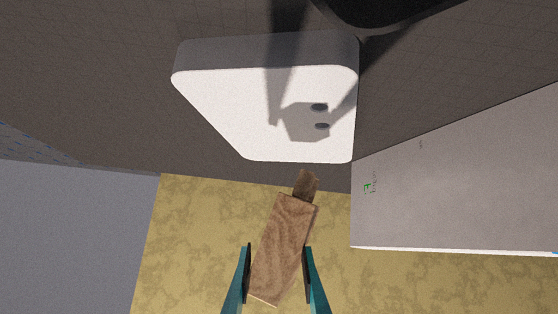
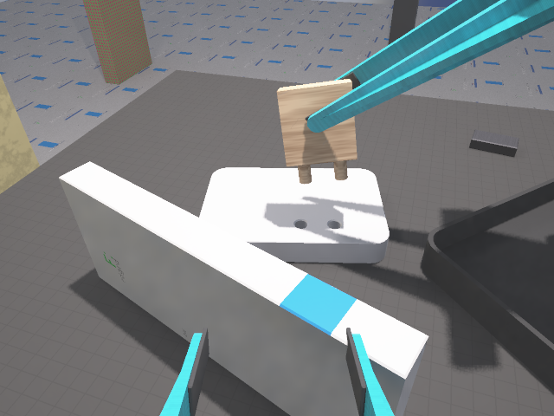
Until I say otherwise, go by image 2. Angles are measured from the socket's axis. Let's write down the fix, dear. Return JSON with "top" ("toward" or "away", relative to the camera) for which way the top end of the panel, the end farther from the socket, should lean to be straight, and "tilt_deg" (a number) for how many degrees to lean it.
{"top": "toward", "tilt_deg": 16}
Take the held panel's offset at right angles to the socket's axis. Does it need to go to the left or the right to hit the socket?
left
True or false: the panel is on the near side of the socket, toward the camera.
False
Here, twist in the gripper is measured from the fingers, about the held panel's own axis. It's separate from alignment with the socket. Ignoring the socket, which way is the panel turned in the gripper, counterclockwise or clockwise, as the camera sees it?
It's turned counterclockwise in the gripper.
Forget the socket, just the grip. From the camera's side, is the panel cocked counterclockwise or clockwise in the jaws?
counterclockwise
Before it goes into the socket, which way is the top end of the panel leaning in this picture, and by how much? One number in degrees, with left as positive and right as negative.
8°
